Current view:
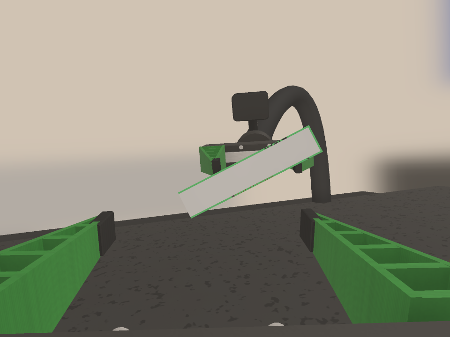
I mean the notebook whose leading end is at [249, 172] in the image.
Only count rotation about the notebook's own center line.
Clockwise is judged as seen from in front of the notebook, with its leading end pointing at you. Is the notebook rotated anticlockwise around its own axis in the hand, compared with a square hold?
Yes
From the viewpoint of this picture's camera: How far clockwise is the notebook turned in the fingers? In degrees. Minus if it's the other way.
-24.2
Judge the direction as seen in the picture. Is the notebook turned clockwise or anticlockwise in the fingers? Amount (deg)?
Anticlockwise, 24.2°
